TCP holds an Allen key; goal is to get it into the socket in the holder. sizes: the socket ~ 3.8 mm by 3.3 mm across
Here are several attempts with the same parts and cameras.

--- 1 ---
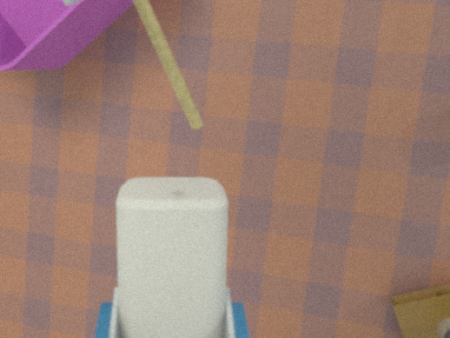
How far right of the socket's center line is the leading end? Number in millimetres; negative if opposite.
5

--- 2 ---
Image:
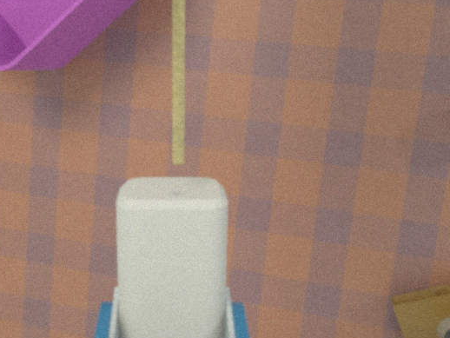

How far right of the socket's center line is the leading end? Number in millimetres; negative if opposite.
0

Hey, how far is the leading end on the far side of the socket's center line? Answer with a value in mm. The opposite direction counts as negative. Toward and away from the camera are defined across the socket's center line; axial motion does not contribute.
0

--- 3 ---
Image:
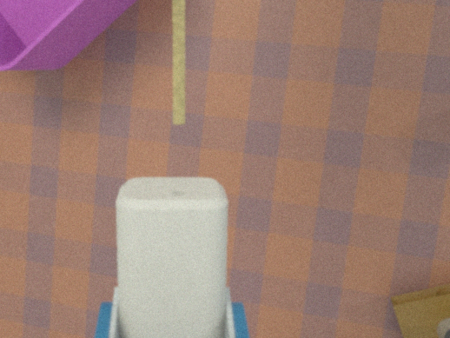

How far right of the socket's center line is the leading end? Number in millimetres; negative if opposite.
0

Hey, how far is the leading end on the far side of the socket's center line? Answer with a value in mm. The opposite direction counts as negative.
0

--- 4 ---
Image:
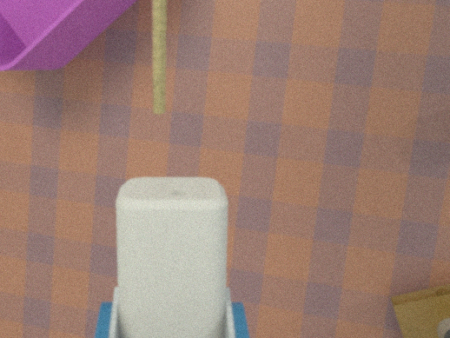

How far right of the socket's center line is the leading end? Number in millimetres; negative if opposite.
-5

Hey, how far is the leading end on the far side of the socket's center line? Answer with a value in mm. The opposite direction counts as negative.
0

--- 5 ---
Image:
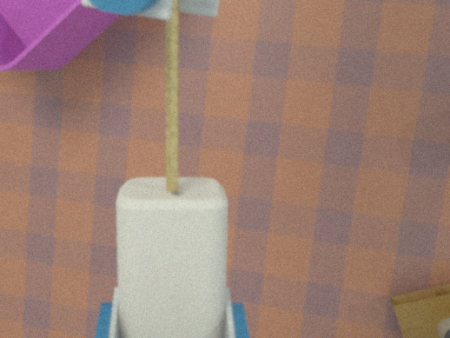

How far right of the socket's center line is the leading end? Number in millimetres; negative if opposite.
-1

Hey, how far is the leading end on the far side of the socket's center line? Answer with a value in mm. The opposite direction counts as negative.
1

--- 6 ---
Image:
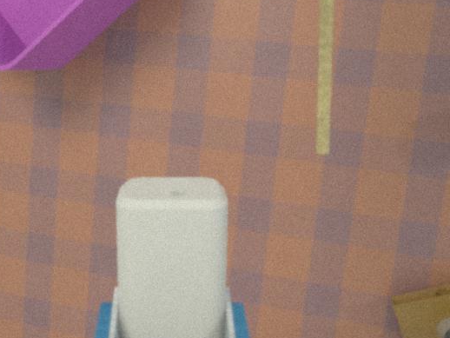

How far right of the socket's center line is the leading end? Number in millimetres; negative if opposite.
34

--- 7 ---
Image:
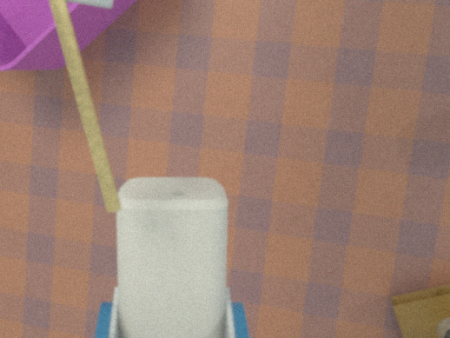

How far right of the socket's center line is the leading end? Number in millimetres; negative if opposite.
-14

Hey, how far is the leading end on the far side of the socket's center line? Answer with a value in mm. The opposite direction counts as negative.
-21

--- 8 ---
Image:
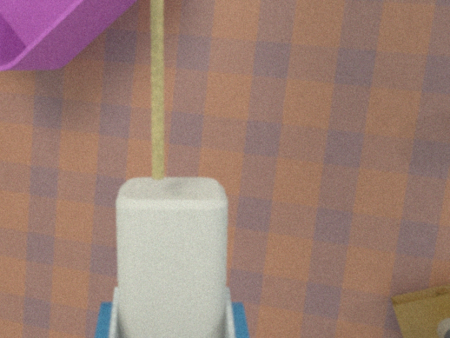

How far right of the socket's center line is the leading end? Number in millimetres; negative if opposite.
-5

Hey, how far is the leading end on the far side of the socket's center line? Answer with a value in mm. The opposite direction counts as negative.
-1
